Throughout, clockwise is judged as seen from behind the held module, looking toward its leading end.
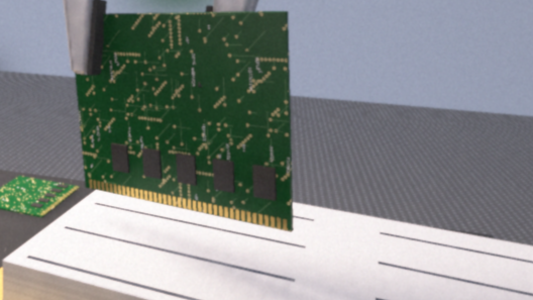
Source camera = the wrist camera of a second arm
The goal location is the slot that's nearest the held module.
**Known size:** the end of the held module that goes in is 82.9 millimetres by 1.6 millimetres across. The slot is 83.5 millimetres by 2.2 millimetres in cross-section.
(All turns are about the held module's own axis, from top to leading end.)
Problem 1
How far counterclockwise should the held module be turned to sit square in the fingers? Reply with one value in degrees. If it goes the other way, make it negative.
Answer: 14
